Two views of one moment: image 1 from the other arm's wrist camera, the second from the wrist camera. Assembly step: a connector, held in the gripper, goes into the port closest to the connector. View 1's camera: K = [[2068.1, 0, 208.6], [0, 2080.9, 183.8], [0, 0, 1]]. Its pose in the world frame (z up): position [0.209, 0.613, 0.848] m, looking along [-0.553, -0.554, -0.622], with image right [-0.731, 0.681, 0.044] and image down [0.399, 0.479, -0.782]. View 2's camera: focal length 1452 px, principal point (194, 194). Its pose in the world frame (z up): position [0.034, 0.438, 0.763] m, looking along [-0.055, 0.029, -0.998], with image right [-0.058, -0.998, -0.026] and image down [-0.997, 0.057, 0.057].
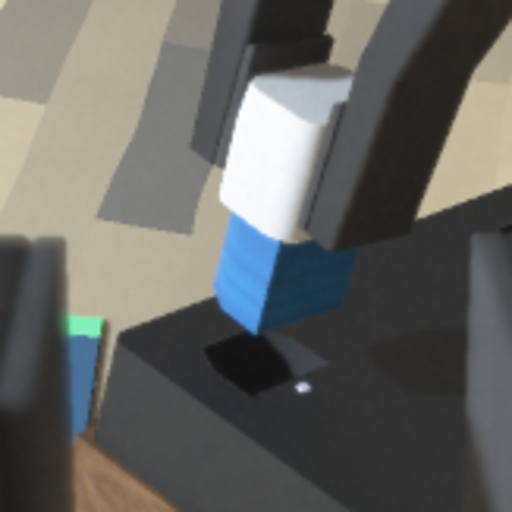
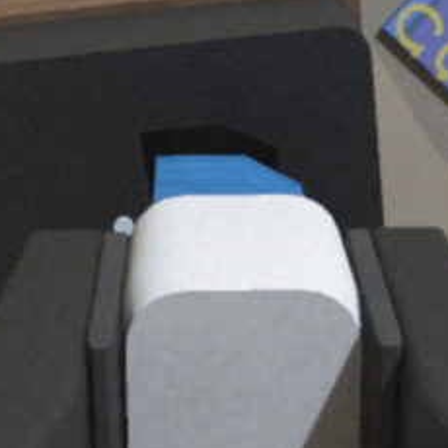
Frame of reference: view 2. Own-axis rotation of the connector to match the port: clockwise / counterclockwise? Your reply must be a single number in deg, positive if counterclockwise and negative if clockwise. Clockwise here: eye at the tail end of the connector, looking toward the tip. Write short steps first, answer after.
Across its tip, its midline runs from (159, 252) to (299, 251)
Matched to the port, that would run from (159, 259) to (299, 244)
So it's rolled about 6° clockwise
Answer: 6

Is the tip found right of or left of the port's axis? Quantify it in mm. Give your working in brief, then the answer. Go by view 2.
Tip at (229, 252), port at (216, 216)
Gap along the axis ≈ 10.8 mm
Pushed straight in, it lands at (226, 217)
Its miss has a component of 10.3 px right
Scale that way ≈ 9.47 px/mm
Offset = 10.3 / 9.47 = 1.1 mm
Answer: right, 1.1 mm

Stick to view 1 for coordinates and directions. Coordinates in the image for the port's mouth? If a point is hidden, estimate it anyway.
(259, 358)

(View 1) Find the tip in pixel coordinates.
(270, 300)

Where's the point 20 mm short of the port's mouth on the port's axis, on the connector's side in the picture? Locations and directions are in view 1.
(288, 256)

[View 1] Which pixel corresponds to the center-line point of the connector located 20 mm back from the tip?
(298, 196)

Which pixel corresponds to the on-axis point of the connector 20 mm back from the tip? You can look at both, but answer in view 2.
(235, 330)

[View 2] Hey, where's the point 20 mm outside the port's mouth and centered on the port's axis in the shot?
(220, 285)

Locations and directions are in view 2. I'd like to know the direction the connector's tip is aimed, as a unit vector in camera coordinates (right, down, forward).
[0.00, -0.30, 0.96]

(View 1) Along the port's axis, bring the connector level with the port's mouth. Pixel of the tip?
(255, 354)
